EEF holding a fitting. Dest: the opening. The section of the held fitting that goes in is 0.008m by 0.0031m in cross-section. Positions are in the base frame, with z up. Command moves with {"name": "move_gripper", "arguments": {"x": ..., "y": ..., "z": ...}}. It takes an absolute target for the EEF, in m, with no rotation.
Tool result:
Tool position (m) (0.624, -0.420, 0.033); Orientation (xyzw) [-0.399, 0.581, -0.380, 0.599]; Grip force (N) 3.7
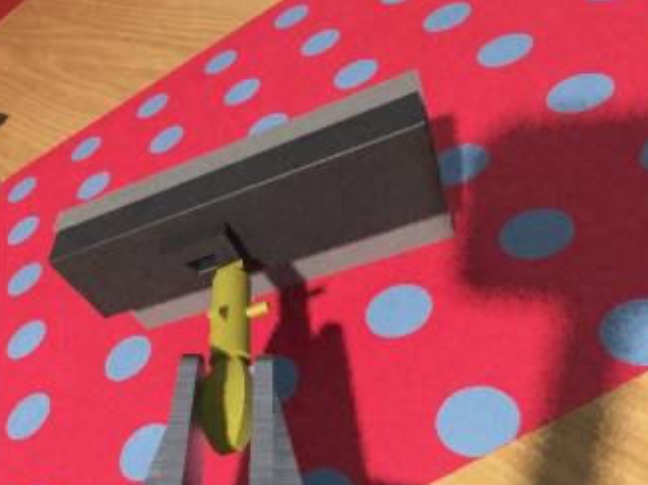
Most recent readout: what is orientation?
[-0.399, 0.581, -0.380, 0.599]
